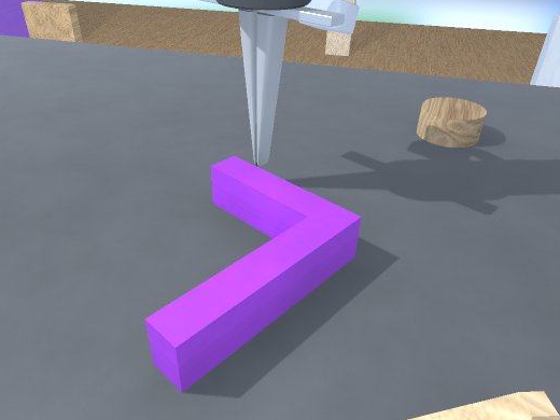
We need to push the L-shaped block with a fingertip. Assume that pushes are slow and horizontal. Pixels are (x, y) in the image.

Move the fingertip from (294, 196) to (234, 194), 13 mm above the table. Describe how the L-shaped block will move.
It slides, and turns counterclockwise by about 15° (seen from above).
